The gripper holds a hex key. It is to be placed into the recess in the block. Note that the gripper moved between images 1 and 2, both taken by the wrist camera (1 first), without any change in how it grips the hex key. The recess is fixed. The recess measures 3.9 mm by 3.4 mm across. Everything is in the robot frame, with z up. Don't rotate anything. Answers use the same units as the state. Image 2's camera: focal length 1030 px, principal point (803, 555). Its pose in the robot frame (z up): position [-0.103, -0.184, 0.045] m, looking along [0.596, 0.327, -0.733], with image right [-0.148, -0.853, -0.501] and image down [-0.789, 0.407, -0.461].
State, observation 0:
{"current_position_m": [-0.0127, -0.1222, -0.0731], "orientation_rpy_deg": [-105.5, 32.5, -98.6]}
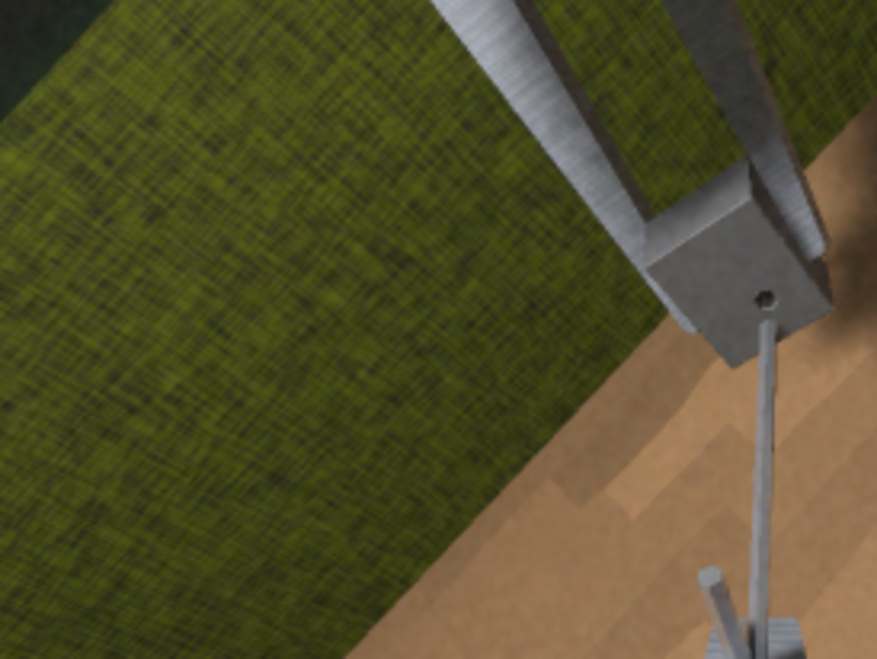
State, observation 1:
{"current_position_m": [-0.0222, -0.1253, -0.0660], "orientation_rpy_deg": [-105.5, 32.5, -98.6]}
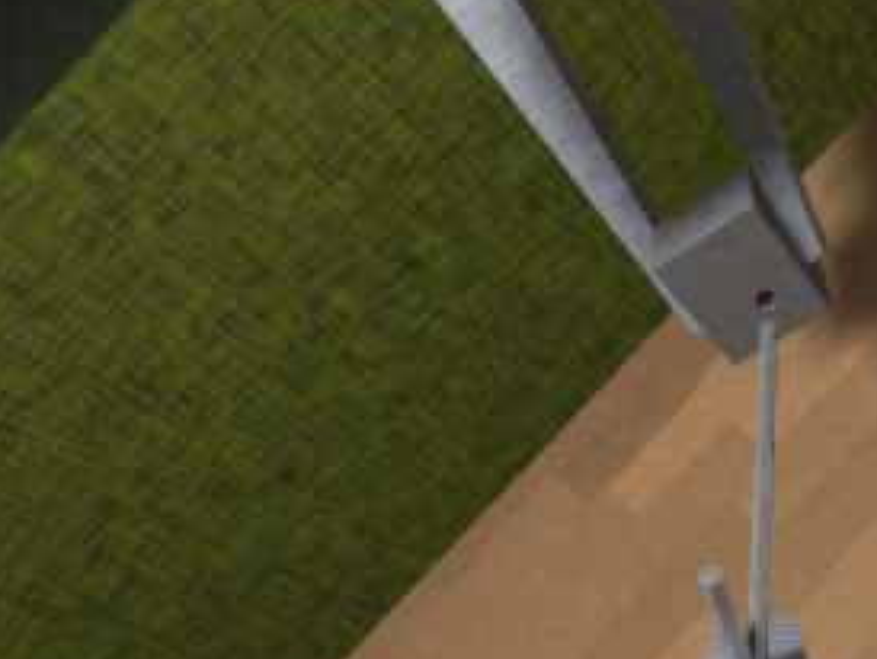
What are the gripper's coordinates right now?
[-0.0222, -0.1253, -0.0660]
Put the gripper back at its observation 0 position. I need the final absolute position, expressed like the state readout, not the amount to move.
[-0.0127, -0.1222, -0.0731]
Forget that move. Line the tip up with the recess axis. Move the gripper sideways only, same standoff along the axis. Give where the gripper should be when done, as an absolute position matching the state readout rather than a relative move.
[-0.0224, -0.1246, -0.0671]
